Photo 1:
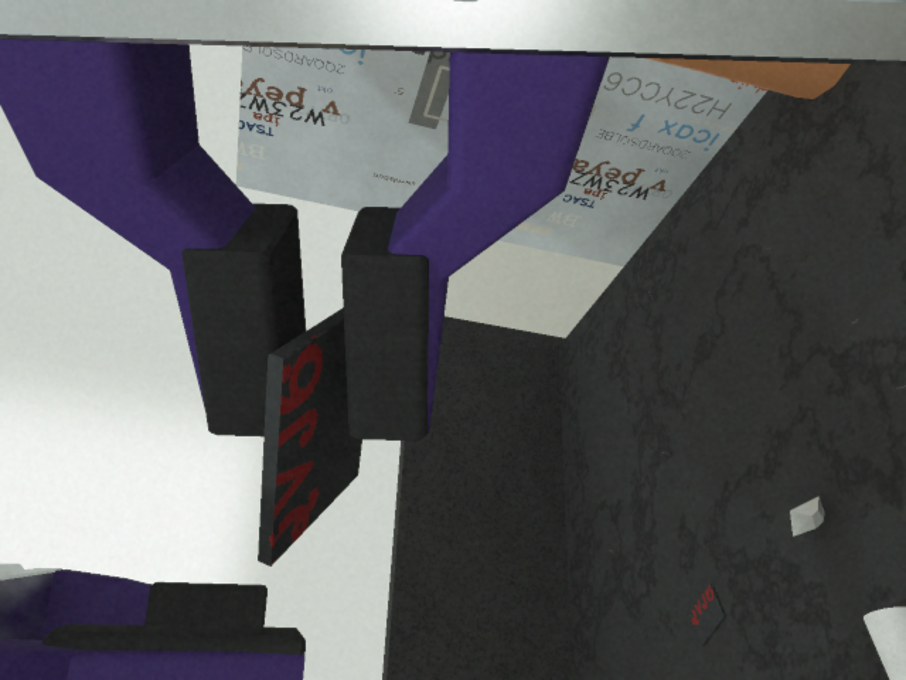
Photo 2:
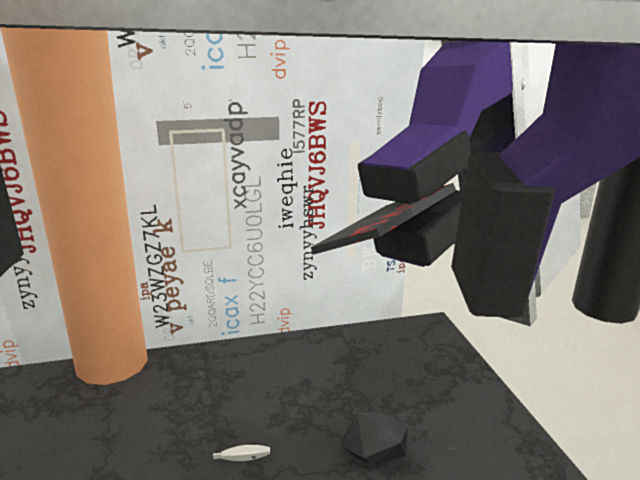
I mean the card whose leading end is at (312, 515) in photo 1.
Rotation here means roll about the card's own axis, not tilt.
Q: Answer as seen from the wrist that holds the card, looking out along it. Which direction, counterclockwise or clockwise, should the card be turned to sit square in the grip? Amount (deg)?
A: 22° counterclockwise
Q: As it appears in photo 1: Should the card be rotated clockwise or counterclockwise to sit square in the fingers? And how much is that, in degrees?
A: 22° counterclockwise
